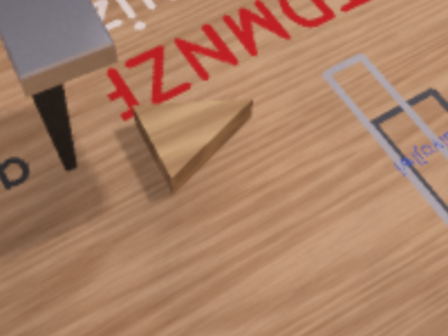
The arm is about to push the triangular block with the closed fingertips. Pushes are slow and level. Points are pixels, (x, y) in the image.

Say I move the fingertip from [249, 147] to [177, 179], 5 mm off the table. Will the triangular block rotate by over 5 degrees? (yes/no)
yes
